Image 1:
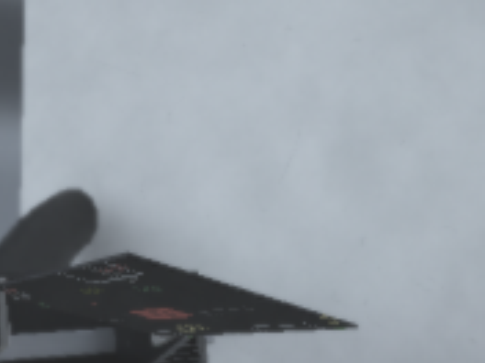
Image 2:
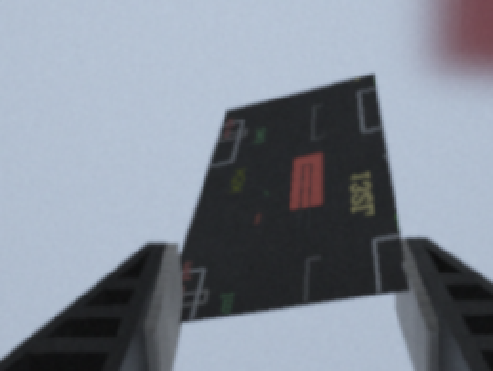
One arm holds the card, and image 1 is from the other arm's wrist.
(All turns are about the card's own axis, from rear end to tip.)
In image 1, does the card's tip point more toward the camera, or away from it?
Toward
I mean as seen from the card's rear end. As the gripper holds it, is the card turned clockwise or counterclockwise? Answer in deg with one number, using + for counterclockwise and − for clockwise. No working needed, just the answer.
17
